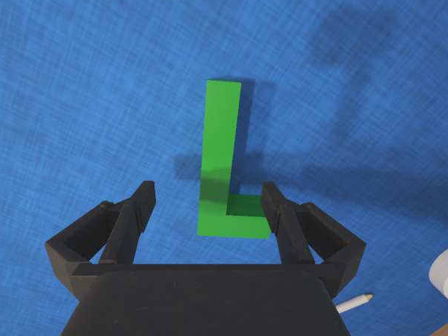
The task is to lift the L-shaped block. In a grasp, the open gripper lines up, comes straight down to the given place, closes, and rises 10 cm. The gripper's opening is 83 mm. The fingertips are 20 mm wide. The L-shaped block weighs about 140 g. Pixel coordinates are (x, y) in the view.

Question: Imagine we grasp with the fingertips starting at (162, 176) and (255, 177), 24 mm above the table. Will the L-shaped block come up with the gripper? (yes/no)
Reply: yes
